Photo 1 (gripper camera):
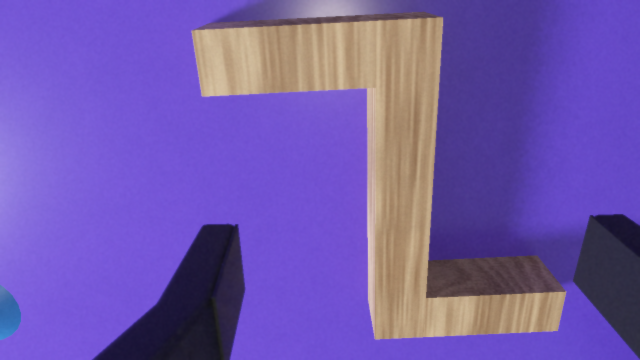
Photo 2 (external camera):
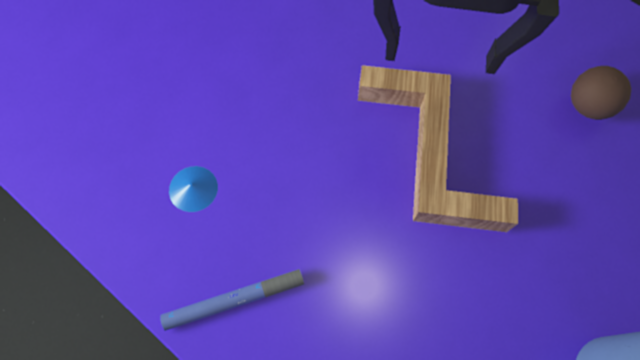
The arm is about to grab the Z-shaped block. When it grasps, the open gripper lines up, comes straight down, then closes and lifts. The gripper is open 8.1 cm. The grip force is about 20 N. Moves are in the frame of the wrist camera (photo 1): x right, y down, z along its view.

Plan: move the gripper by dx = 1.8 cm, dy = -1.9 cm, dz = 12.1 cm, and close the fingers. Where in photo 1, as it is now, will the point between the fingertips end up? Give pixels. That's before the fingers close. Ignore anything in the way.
(398, 176)

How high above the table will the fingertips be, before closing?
0.7 cm

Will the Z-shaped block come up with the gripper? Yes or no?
Yes
